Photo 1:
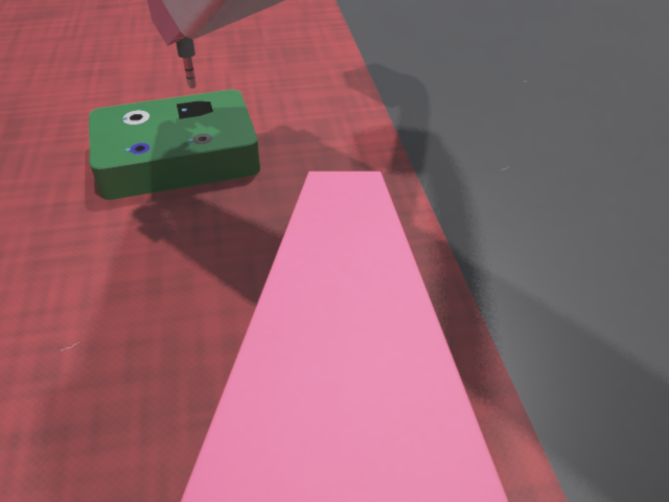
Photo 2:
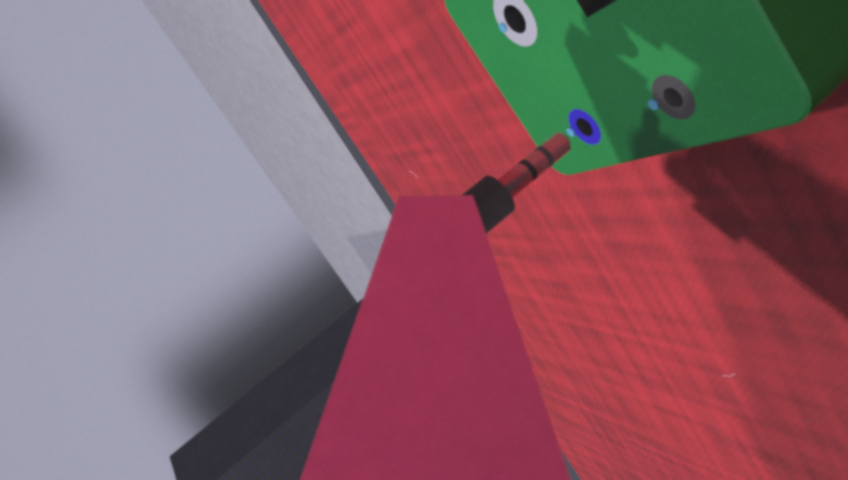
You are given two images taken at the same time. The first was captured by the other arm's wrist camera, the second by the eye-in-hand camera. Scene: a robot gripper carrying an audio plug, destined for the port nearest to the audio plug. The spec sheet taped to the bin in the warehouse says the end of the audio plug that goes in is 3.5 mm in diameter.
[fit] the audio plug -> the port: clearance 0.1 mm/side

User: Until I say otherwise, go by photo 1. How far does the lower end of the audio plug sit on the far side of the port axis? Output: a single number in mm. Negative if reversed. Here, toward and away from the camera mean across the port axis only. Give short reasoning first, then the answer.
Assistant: Photo 1: tip at (192, 87), port at (202, 138)
Photo 2: tip at (564, 140), port at (673, 97)
Let g be the gap along the axis, d the offset away from photo 1's camera, and s the offset to the right in photo 1
s ≈ -0.5 mm
In photo 1 it looks 20.7 mm out along the axis: 0.84 g + 0.54 d = 20.7
In photo 2 it looks -5.8 mm across the axis (down is positive): -0.95 d + 0.31 s = -5.8
Solving: g = 20.8 mm, d = 5.9 mm
Answer: 5.9

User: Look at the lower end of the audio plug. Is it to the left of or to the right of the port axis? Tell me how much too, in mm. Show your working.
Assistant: Tip at (192, 87), port at (202, 138)
Gap along the axis ≈ 20.9 mm
Pushed straight in, it lands at (199, 131)
Its miss has a component of 1.2 px left
Scale that way ≈ 2.41 px/mm
Offset = 1.2 / 2.41 = 0.5 mm
Answer: left, 0.5 mm

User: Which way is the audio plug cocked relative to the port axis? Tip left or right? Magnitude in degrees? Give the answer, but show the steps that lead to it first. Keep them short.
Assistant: Tip at (192, 87)
10 mm back along its center line: (188, 63)
If it were straight, that would be at (188, 63)
The difference has a component of 0.0 px left
At about 2.61 px/mm, that's 0.0 / 2.61 = 0.0 mm
Its back end leans asin(0.0 / 10) = 0° that way
Answer: 0 degrees
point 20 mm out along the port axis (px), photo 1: (195, 96)
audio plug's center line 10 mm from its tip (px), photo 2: (518, 178)
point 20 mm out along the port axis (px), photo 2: (589, 168)
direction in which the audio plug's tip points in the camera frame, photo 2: [0.74, -0.60, 0.30]
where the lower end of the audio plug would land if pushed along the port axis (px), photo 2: (653, 67)
